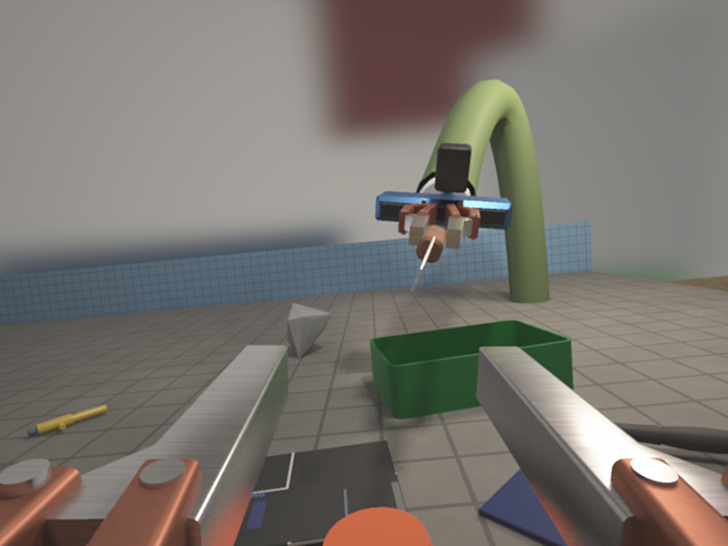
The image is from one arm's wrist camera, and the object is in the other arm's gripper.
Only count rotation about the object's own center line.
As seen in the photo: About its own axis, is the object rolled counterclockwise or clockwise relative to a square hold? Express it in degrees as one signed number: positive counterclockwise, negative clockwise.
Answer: -17
